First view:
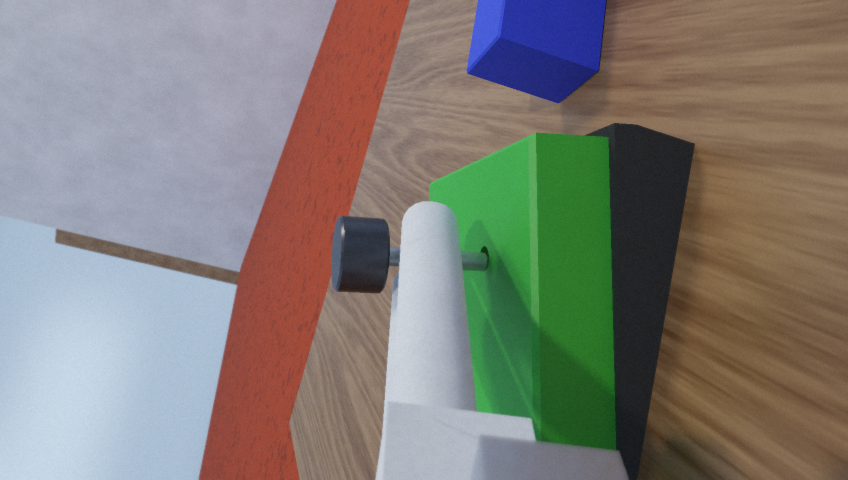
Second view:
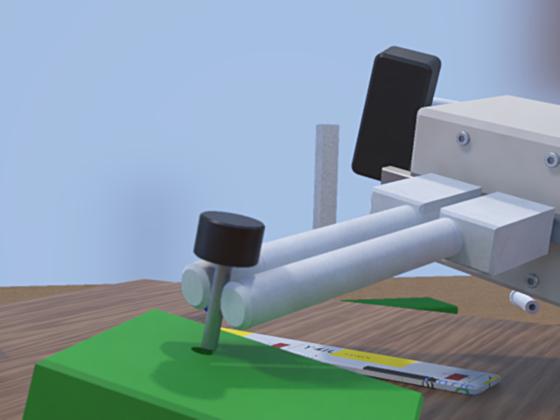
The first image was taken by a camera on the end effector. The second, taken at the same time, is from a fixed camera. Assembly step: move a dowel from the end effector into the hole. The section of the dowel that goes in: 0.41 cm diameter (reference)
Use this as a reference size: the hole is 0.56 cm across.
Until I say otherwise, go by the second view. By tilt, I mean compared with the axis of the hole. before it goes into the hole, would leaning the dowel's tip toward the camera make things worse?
no
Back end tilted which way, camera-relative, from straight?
Toward the camera.
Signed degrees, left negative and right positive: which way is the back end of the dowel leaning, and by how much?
-3.6°
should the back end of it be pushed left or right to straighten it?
right
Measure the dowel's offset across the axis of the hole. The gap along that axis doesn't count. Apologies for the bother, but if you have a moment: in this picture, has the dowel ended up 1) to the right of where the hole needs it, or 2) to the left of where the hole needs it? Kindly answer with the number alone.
1
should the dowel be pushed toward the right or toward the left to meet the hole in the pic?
toward the left
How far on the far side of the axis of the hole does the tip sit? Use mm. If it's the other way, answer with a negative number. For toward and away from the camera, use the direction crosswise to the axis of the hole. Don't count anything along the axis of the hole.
+2
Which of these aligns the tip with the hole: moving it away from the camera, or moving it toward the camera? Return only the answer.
Toward
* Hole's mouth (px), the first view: (484, 258)
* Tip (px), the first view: (486, 262)
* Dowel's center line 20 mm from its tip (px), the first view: (397, 257)
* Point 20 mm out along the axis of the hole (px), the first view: (397, 257)
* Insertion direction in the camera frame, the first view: [0.96, 0.02, 0.29]
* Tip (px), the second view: (208, 349)
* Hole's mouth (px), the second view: (202, 351)
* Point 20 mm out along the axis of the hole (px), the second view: (222, 272)
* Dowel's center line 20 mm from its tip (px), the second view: (223, 271)
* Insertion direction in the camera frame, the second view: [-0.25, 0.96, 0.11]
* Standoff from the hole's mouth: 0 mm
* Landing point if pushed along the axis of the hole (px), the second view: (208, 350)
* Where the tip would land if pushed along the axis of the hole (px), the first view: (487, 262)
